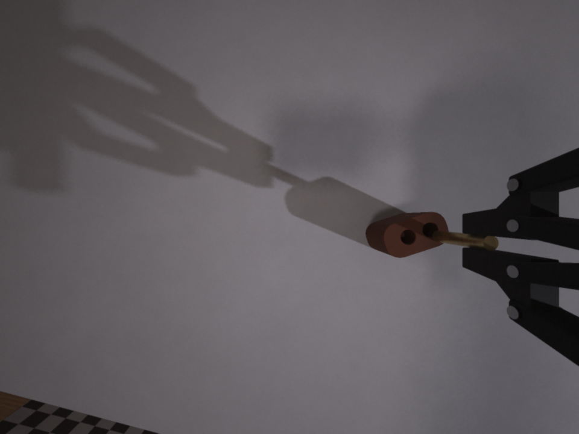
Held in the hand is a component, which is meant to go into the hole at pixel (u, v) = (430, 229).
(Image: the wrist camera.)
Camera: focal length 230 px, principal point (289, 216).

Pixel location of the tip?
(437, 236)
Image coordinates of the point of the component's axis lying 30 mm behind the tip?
(478, 241)
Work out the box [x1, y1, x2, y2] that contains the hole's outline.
[422, 222, 437, 237]
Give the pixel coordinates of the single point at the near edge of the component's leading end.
(432, 235)
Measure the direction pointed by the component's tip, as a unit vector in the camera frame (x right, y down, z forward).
[0.00, 0.00, 1.00]
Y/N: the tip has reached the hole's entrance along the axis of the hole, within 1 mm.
Yes
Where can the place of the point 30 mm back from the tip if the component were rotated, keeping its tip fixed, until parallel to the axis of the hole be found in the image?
(478, 241)
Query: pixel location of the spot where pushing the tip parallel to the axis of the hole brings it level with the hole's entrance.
(437, 236)
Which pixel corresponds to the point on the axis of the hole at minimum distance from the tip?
(430, 229)
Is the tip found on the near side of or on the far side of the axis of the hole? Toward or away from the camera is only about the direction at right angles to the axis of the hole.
Far side
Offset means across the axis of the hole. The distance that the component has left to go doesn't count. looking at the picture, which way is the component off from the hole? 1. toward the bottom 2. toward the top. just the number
1
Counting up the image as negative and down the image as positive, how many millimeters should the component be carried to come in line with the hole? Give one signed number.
-3.4 mm
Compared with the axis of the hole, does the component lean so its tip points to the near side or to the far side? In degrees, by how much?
0.0°
